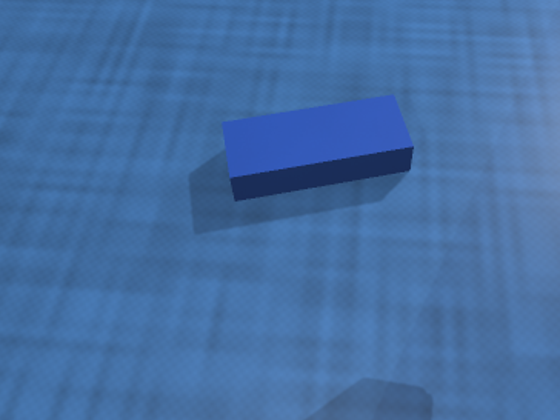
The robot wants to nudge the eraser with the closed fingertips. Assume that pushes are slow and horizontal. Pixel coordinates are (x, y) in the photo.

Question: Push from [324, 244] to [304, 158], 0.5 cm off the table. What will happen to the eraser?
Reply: It slides, and turns clockwise by about 20° (seen from above).
